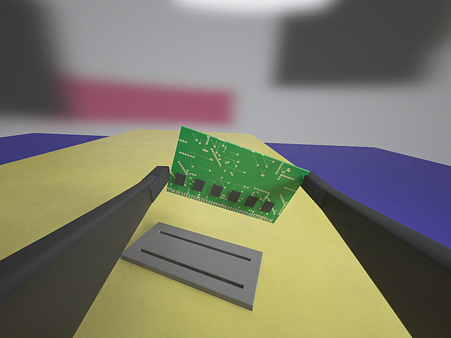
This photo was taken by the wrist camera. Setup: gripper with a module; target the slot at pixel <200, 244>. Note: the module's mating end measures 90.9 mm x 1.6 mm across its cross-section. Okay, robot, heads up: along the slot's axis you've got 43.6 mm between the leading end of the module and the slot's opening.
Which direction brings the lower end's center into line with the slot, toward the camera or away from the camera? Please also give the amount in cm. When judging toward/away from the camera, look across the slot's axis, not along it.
away, 0.76 cm
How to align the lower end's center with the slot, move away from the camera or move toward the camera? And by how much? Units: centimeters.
away, 0.76 cm
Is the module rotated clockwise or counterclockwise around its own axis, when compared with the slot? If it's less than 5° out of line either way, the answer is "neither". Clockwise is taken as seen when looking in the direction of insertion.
counterclockwise
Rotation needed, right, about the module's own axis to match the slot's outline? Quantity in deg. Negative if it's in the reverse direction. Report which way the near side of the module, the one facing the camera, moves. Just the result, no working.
-19
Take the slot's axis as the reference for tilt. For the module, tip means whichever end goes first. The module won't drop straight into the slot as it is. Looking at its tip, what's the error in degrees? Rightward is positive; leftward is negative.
-16°
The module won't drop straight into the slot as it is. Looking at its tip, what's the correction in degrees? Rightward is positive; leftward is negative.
+16°
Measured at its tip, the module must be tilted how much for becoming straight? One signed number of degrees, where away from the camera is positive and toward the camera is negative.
-12°
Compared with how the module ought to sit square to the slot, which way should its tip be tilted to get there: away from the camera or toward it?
Toward it
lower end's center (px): [222, 207]
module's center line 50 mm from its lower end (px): [247, 154]
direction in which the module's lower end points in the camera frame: [-0.34, 0.82, 0.47]
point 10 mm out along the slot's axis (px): [200, 235]
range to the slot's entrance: 17.6 cm
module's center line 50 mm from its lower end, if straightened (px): [225, 146]
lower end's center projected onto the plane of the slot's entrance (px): [219, 250]
